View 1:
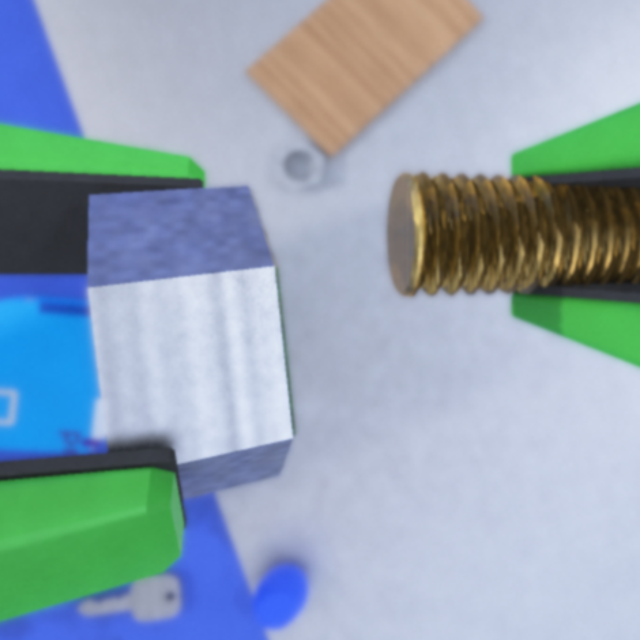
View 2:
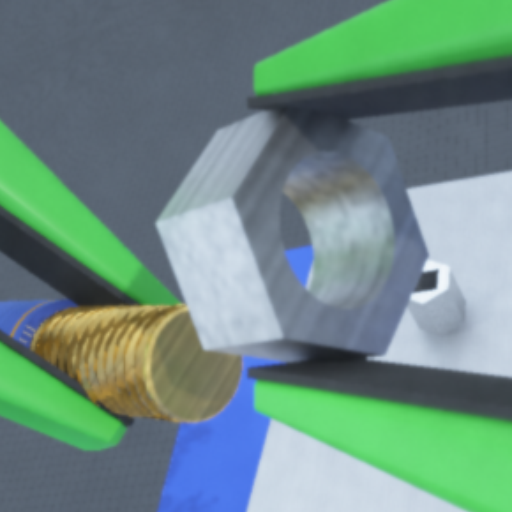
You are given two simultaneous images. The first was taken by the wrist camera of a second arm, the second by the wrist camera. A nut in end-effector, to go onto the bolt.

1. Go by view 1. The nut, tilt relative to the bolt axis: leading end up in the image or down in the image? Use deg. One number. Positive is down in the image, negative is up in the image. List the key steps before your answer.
Leading end at (268, 331)
10 mm back along its center line: (112, 356)
If it were straight, that would be at (112, 340)
The difference has a component of 15.2 px down in the image
At about 14.61 px/mm, that's 15.2 / 14.61 = 1.0 mm
Its rear end leans asin(1.0 / 10) = 6° that way, so its leading end points up in the image
=> -6
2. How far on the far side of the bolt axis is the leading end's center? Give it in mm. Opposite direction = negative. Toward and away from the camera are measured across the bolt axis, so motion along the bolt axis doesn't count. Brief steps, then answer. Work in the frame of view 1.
View 1: leading end at (268, 331), bolt at (399, 234)
View 2: leading end at (259, 250), bolt at (198, 363)
Let g be the gap along the axis, d the offset away from view 1's camera, and s the offset downward in view 1
s ≈ 7.8 mm
In view 1 it looks 9.6 mm out along the axis: 0.97 g + 0.23 d - 0.01 s = 9.6
In view 2 it looks 4.6 mm out along the axis: 0.57 g + 0.72 d + 0.4 s = 4.6
Solving: g = 11.7 mm, d = -7.2 mm
=> -7.2
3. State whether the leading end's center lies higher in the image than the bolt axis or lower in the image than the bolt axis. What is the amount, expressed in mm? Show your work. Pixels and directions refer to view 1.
Leading end at (268, 331), bolt at (399, 234)
Gap along the axis ≈ 11.7 mm
Pushed straight on, it lands at (421, 323)
Its miss has a component of 89.2 px down in the image
Scale that way ≈ 11.45 px/mm
Offset = 89.2 / 11.45 = 7.8 mm
=> 7.8 mm lower
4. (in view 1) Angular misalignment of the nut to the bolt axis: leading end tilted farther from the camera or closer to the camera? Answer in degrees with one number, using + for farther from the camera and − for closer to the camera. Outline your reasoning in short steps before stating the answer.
Leading end at (268, 331)
10 mm back along its center line: (112, 356)
If it were straight, that would be at (112, 340)
The difference has a component of 0.9 px closer to the camera
At about 2.04 px/mm, that's 0.9 / 2.04 = 0.4 mm
Its rear end leans asin(0.4 / 10) = 2° that way, so its leading end points farther from the camera
=> 2
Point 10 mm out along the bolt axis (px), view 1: (283, 234)
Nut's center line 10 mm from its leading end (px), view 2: (338, 229)
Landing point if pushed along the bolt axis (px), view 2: (185, 256)
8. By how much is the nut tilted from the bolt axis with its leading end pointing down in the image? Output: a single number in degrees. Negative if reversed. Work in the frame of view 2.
6
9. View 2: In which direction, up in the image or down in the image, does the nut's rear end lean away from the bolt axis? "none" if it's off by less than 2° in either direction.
Up
